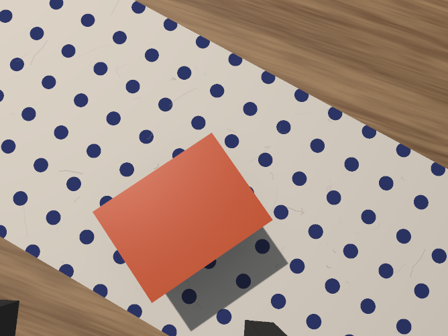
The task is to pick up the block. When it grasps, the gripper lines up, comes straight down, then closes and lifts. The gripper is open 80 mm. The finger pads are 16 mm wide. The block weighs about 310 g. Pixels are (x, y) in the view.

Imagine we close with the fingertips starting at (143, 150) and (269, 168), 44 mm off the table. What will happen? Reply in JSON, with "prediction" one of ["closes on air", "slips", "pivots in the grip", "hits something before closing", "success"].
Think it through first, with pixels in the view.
Way in: clear.
The fingers overlap it by 31 mm from their tips.
They meet a corner or a slope.
That's too steep for friction to hold.
Answer: {"prediction": "slips"}
